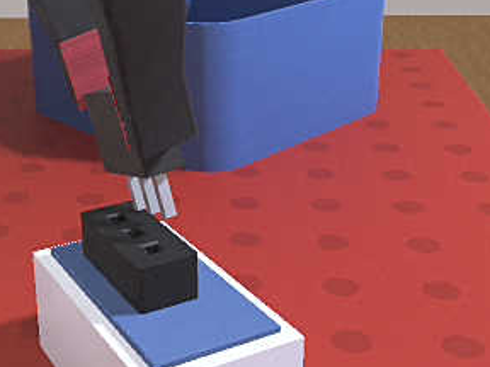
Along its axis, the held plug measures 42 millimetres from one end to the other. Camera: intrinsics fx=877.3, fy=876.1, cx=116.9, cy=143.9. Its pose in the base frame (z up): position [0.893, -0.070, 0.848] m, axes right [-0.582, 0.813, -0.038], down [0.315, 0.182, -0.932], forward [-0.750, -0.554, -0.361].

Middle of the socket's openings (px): (136, 231)
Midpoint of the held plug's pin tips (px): (154, 212)
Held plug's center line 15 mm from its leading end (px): (142, 167)
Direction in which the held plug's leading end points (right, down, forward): [0.27, 0.96, 0.12]
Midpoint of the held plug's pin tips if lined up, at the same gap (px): (135, 219)
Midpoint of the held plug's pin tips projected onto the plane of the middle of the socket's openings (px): (155, 224)
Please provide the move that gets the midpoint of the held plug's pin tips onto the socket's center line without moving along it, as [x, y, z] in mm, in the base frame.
[7.3, -2.4, 0.0]
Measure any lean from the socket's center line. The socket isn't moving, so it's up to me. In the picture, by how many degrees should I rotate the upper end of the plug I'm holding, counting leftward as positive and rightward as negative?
-14°
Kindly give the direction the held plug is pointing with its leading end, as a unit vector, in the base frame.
[0.05, 0.32, -0.94]
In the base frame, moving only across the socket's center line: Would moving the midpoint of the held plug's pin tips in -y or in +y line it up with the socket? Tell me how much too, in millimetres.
-y, 2.4 mm
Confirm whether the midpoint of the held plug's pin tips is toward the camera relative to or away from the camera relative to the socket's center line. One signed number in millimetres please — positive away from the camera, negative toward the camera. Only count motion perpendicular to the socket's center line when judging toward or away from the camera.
4.7
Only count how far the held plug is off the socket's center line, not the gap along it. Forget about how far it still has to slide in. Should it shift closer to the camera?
Yes
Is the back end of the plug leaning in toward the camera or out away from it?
away
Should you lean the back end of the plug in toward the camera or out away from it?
toward
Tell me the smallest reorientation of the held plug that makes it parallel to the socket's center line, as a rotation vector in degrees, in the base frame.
[-19, 3, 0]
